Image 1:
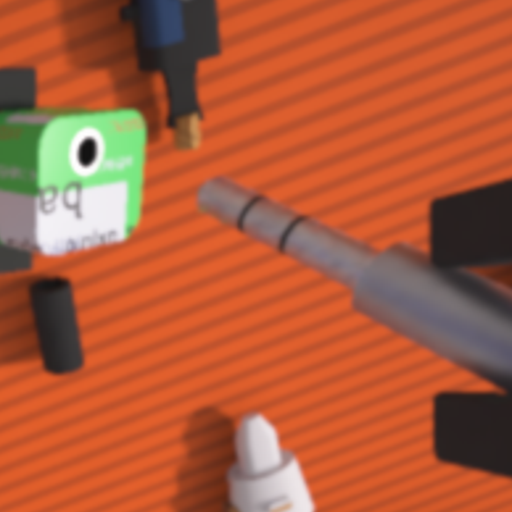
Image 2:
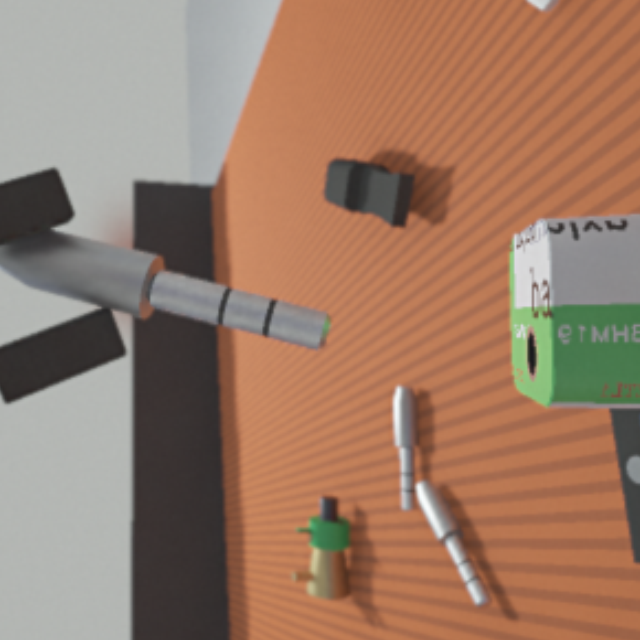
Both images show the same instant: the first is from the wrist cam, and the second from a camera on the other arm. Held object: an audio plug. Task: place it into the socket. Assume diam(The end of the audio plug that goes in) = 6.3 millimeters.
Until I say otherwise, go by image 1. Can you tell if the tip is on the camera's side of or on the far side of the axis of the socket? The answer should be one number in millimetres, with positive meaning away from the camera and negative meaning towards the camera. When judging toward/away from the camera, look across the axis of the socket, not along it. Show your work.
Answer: Image 1: tip at [206, 191], socket at [87, 152]
Image 2: tip at [328, 333], socket at [531, 353]
Let g be the gap along the axis, d the offset away from image 1's camera, and s the offset downward in image 1
s ≈ 4.5 mm
In image 1 it looks 19.7 mm out along the axis: 0.74 g + 0.67 d - 0.01 s = 19.7
In image 2 it looks 28.9 mm out along the axis: 0.98 g + 0.18 d - 0.04 s = 28.9
Solving: g = 30.4 mm, d = -4.1 mm
Answer: -4.1
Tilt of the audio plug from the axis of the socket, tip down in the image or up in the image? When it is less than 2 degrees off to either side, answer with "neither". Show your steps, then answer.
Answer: Tip at [206, 191]
30 mm back along its center line: [380, 277]
If it were straight, that would be at [407, 217]
The difference has a component of 63.3 px down in the image
At about 7.64 px/mm, that's 63.3 / 7.64 = 8.3 mm
Its tail end leans asin(8.3 / 30) = 16° that way, so its tip points up in the image
Answer: Up
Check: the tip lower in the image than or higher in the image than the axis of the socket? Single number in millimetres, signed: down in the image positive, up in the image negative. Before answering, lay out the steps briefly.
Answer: Tip at [206, 191], socket at [87, 152]
Gap along the axis ≈ 30.4 mm
Pushed straight in, it lands at [68, 173]
Its miss has a component of 23.7 px down in the image
Scale that way ≈ 5.26 px/mm
Offset = 23.7 / 5.26 = 4.5 mm
Answer: +4.5
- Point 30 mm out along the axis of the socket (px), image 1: [225, 165]
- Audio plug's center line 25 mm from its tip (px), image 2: [180, 294]
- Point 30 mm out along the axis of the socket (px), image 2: [334, 354]
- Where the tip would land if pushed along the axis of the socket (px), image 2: [538, 330]
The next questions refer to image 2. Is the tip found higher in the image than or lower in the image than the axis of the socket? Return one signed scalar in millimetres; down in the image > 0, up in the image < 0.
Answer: -3.5
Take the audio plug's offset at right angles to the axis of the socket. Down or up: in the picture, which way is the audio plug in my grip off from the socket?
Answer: up
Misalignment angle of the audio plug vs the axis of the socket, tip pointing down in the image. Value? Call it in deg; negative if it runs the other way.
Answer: +15
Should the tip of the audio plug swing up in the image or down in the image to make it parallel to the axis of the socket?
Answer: Up
